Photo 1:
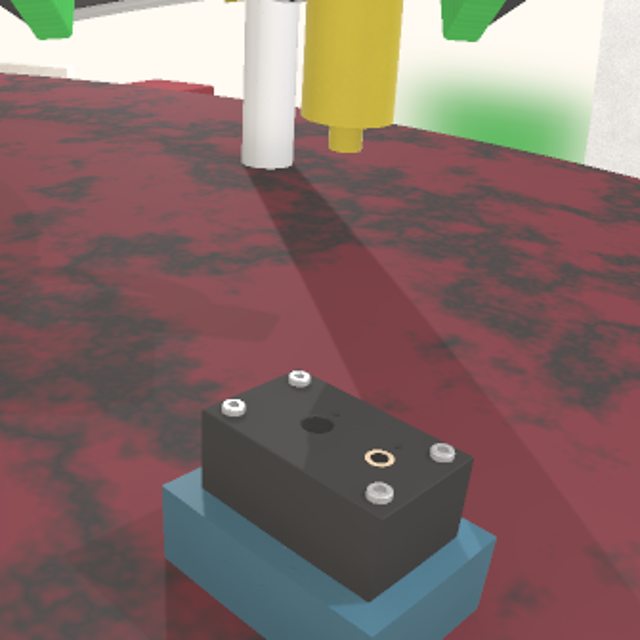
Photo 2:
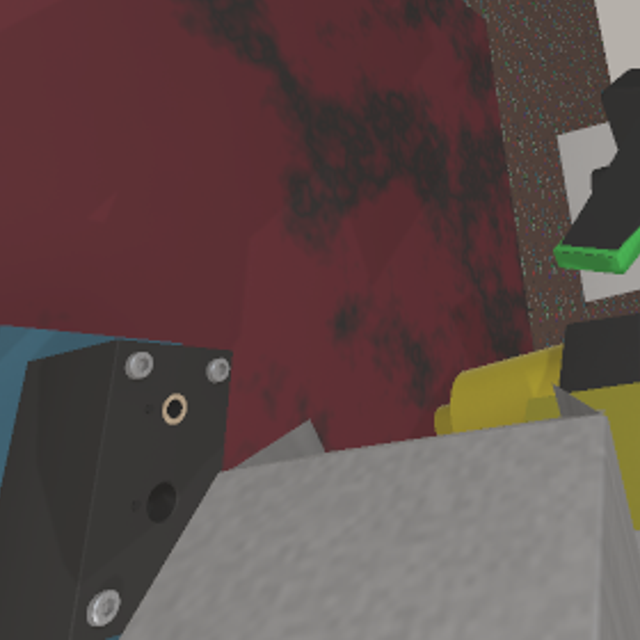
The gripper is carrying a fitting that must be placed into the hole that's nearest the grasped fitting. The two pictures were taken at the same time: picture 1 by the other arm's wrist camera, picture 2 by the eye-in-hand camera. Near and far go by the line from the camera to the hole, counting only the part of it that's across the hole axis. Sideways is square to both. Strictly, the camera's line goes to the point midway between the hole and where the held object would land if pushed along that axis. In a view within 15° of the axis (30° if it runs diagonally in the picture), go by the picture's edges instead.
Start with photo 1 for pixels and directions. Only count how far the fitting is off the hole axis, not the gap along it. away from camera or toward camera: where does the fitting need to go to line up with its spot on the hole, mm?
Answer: away from camera, 3.8 mm

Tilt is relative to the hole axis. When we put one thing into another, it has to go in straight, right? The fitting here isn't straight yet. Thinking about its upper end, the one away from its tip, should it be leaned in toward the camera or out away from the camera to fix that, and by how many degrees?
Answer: Out away from the camera, 3.7 degrees.

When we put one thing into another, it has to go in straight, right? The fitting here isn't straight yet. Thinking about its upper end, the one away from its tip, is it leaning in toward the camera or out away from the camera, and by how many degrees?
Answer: In toward the camera, 3.7 degrees.

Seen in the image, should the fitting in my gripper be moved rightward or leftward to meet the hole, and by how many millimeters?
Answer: Leftward, 1.5 mm
